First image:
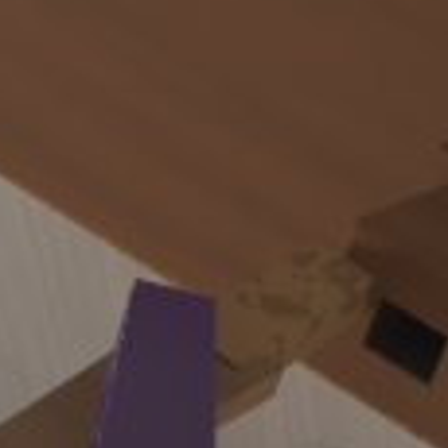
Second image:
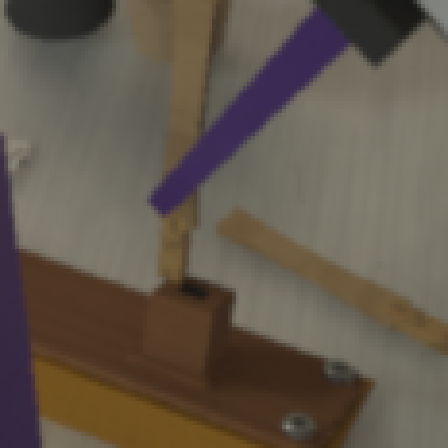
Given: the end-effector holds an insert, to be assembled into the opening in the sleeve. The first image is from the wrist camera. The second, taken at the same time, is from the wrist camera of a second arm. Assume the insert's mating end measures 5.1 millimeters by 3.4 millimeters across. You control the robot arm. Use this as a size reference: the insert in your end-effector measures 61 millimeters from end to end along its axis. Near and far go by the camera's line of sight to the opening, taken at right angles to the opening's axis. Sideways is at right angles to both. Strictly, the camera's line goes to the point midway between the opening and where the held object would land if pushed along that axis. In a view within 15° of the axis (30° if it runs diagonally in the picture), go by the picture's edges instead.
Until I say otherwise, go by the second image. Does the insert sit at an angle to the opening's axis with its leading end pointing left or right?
right
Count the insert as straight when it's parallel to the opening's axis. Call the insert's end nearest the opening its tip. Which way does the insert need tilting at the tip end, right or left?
Left
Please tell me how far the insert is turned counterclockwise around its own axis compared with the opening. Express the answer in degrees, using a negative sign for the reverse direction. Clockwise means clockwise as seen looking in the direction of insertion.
-3
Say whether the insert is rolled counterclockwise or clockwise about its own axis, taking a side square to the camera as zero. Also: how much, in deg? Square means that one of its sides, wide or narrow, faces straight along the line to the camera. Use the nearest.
Unclear from this view: probably between 57° clockwise and 14° counterclockwise. I'd look again from closer, or from another side.
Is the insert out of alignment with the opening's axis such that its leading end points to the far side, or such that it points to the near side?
far side
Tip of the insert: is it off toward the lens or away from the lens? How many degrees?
Away from the lens, 8°
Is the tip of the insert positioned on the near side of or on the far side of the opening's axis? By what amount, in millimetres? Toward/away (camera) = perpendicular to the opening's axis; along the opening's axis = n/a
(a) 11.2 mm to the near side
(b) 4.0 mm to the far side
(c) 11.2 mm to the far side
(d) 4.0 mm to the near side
b
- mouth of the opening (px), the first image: x=405, y=341
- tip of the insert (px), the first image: x=343, y=276
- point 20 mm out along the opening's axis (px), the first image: x=242, y=425
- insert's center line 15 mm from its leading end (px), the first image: x=212, y=358
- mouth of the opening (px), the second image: x=193, y=291
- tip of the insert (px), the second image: x=172, y=276
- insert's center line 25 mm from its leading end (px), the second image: x=182, y=171
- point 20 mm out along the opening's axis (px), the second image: x=208, y=201
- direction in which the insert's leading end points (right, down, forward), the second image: [-0.06, 0.78, 0.63]
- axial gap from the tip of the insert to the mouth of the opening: 0.4 mm
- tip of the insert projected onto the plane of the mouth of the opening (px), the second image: x=171, y=278
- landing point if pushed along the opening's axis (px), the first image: x=346, y=275
